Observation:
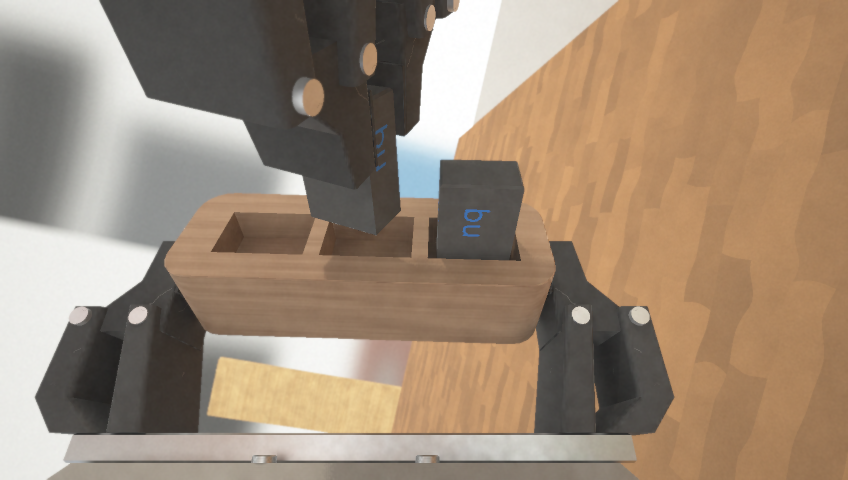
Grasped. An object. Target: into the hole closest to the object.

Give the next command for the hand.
Tilt the object's back end 7° nearer to the camera, pivoting on its leading end. Twist it 25° anticlockwise, as seen from its back end. Move the object 0.3 cm to the right and 0.3 cm further from the camera. Then push it straight in.
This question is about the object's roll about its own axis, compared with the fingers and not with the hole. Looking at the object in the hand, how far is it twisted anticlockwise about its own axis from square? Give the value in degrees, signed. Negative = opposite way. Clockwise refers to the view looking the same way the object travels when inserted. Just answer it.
-4
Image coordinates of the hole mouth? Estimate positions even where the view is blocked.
(369, 235)
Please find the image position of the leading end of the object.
(356, 215)
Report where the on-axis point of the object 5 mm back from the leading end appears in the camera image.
(354, 198)
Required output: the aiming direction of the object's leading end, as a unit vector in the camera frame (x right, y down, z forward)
[0.02, 0.81, 0.59]
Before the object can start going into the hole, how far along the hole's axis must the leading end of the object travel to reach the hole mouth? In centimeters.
0.9 cm
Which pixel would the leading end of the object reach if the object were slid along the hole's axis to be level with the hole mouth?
(360, 242)
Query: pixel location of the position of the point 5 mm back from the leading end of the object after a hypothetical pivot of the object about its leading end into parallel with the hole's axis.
(354, 199)
